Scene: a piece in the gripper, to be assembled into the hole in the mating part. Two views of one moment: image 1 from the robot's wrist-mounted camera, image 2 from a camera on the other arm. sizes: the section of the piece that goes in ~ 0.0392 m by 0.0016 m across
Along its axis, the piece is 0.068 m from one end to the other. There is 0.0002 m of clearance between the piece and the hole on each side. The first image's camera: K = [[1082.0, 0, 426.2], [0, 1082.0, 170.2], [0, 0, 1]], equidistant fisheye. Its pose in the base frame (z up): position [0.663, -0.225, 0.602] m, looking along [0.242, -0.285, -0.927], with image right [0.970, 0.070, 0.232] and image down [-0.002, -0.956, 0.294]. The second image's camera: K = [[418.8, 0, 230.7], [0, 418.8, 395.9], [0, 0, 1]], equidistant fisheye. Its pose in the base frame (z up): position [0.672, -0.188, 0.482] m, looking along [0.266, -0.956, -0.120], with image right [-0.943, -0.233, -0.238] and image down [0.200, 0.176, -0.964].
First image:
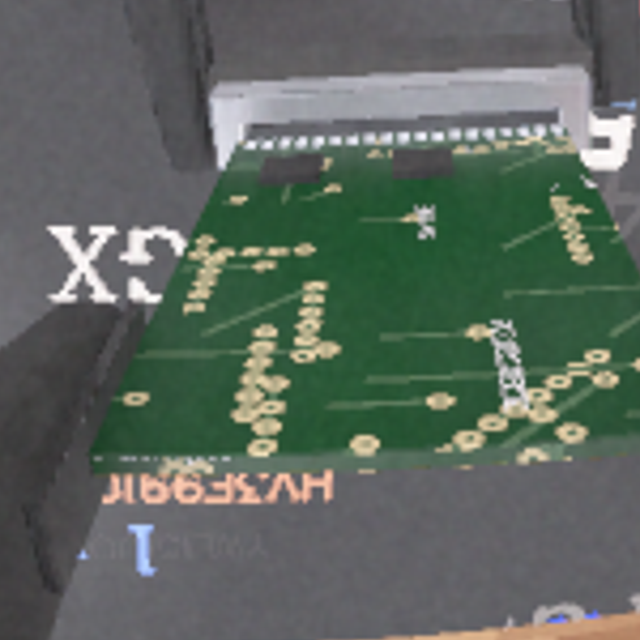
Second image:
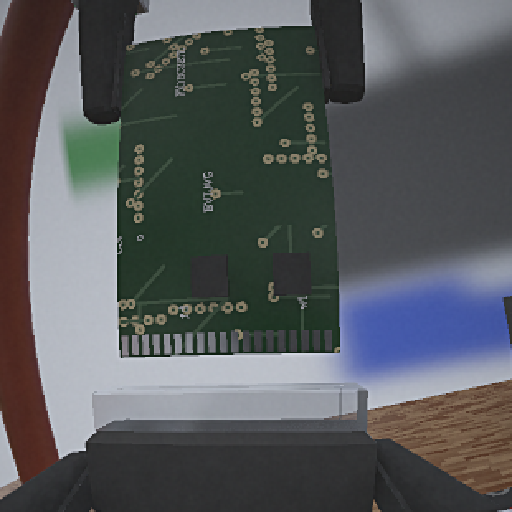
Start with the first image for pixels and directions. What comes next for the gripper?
It's lined up and straight, so slide it straight in.

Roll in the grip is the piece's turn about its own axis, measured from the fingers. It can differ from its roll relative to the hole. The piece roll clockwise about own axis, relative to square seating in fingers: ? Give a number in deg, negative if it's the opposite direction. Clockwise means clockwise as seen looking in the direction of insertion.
0
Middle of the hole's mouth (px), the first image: [401, 125]
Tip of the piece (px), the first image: [401, 138]
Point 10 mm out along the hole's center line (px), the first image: [400, 149]
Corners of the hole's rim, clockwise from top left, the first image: [242, 126], [559, 110], [560, 126], [243, 141]
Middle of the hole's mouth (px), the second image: [227, 386]
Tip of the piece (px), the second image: [226, 354]
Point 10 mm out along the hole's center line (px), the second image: [225, 329]
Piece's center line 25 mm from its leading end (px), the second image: [222, 214]
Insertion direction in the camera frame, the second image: [0.03, 0.99, 0.14]
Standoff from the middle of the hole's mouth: 5.7 mm
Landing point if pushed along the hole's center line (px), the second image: [227, 386]
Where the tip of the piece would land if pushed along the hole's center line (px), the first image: [401, 125]
